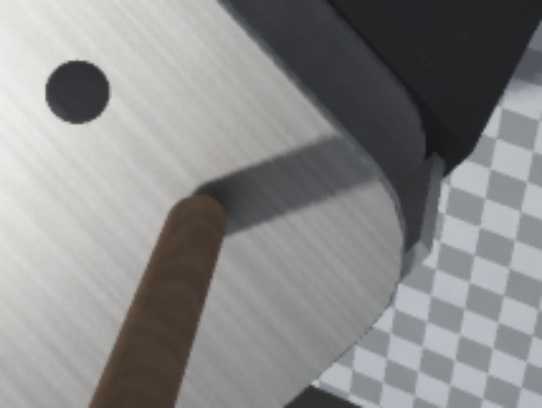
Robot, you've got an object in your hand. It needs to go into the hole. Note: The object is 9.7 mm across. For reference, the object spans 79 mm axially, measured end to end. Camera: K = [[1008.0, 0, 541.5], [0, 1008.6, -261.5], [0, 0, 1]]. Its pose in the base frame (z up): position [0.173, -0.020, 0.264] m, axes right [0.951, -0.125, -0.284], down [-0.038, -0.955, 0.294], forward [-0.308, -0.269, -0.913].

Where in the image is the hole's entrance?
[77, 92]
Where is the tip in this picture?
[196, 224]
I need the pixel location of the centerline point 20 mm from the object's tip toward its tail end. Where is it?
[171, 296]
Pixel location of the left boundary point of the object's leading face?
[165, 226]
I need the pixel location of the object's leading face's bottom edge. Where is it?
[196, 253]
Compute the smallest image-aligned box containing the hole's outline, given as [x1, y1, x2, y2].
[45, 60, 110, 124]
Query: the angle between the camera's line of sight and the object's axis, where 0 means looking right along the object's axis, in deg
28.4
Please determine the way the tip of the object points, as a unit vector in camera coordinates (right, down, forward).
[-0.16, -0.04, 0.99]
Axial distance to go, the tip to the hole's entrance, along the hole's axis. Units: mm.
2.6 mm
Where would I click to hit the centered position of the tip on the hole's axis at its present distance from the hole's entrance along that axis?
[70, 98]
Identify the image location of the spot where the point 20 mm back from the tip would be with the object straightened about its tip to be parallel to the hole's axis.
[152, 294]
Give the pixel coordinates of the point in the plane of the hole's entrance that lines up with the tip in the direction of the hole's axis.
[201, 216]
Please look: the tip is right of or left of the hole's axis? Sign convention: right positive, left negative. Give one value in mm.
+20.0
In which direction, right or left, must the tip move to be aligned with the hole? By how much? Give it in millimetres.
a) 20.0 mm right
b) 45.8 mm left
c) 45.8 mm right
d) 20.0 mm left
d
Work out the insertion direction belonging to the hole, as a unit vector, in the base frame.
[-0.33, -0.25, -0.91]
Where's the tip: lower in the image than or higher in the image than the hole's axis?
lower
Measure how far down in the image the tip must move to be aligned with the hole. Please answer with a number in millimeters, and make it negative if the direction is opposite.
-20.8
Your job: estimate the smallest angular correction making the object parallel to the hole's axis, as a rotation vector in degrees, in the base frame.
[-2, -7, 2]
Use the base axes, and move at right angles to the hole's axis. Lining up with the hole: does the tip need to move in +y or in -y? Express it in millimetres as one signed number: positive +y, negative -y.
+22.7
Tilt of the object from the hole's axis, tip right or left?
left
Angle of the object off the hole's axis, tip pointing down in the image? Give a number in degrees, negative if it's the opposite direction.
-1.3
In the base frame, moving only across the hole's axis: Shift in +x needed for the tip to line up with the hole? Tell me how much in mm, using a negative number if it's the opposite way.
-17.9
